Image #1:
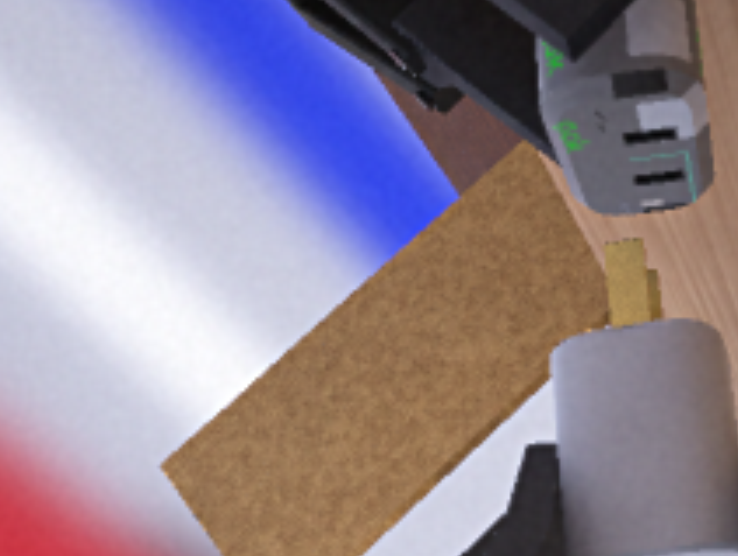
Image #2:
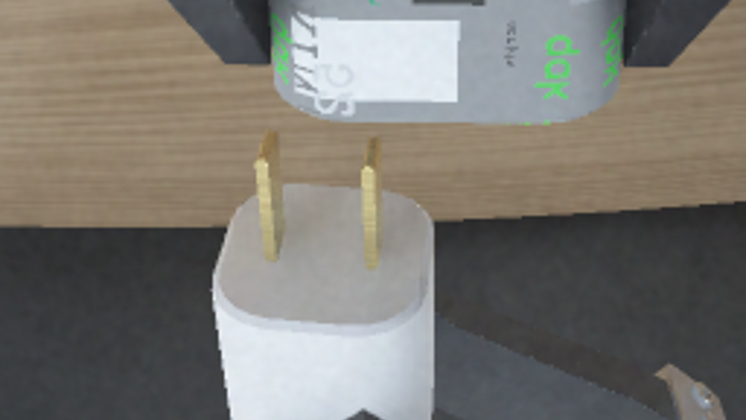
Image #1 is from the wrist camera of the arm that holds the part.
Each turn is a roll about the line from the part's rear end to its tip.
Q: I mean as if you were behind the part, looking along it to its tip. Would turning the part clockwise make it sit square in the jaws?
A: yes
